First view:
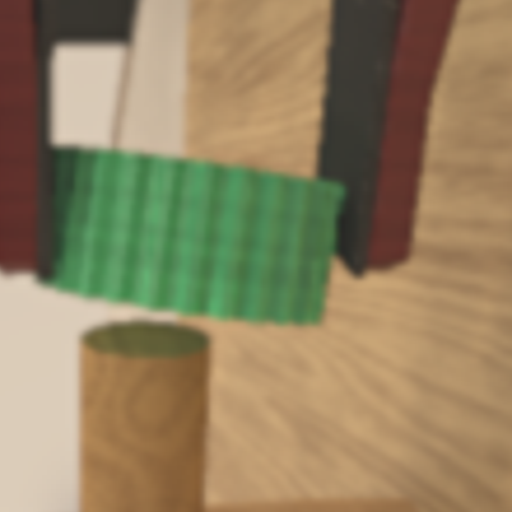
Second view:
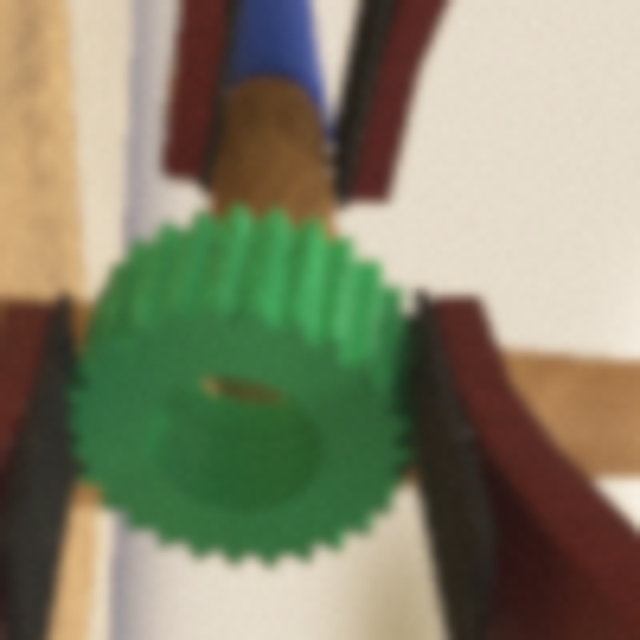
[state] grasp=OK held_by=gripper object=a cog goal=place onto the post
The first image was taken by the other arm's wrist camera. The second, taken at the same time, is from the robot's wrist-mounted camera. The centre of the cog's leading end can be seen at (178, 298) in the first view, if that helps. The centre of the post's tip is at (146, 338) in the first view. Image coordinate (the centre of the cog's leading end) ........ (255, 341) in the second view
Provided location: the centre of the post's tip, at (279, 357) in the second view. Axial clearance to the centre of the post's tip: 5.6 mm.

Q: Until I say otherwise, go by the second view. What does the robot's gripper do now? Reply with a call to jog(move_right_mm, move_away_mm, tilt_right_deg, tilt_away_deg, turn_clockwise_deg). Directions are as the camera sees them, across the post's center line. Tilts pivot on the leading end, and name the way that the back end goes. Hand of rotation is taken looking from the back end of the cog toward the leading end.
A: jog(2.0, 5.1, 8, -8, 0)
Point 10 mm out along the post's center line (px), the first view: (148, 243)
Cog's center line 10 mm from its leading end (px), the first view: (192, 197)
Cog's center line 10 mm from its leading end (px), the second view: (240, 418)
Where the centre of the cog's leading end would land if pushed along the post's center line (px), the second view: (254, 309)
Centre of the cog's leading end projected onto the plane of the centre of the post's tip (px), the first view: (176, 352)
